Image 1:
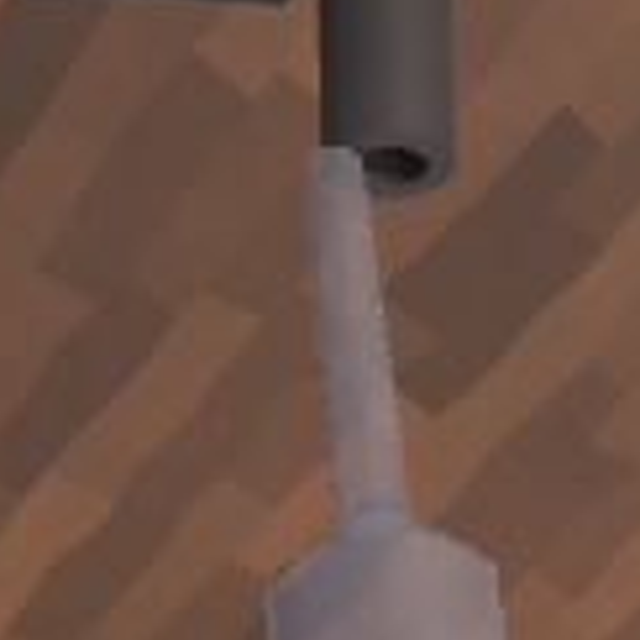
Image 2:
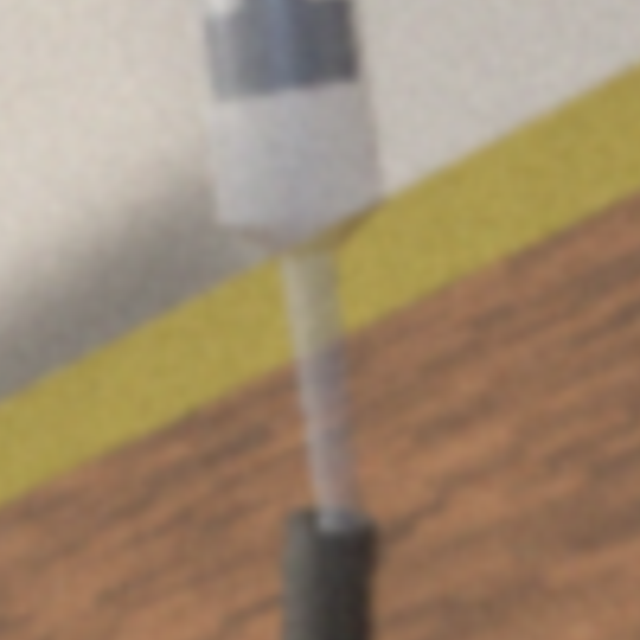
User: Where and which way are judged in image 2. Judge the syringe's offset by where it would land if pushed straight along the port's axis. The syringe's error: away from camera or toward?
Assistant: Toward the camera.
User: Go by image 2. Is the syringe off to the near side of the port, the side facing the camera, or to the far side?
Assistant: near
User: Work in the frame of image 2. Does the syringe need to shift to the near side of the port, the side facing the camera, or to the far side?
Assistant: far
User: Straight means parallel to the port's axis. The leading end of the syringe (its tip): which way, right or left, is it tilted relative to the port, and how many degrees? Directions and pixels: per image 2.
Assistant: Right, 9°
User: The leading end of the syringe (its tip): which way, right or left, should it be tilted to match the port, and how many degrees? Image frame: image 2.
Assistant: Left, 9°
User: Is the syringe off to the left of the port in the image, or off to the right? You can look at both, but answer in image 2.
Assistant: It's off to the right.
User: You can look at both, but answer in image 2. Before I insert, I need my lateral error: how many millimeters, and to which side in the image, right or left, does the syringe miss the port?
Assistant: 0.9 mm, right
